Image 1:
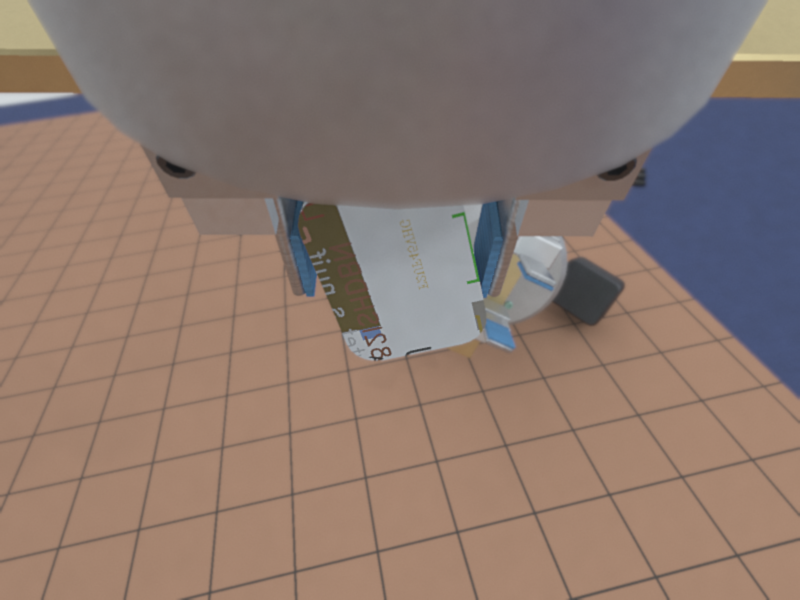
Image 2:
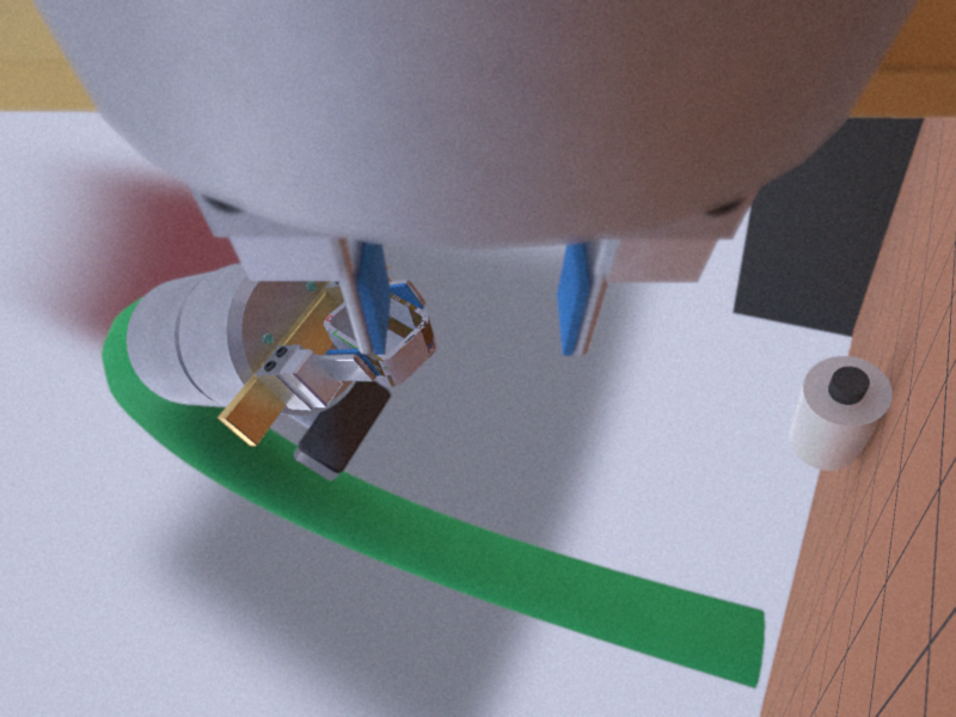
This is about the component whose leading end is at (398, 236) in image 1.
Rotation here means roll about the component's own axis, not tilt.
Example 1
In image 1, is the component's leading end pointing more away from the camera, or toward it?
away
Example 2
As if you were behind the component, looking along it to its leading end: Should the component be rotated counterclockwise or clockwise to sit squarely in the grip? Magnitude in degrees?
clockwise, 15°
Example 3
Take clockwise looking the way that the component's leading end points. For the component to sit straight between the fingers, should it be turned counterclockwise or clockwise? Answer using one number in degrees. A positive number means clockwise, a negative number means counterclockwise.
15
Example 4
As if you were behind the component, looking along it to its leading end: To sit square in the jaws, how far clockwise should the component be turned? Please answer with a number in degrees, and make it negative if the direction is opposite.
15
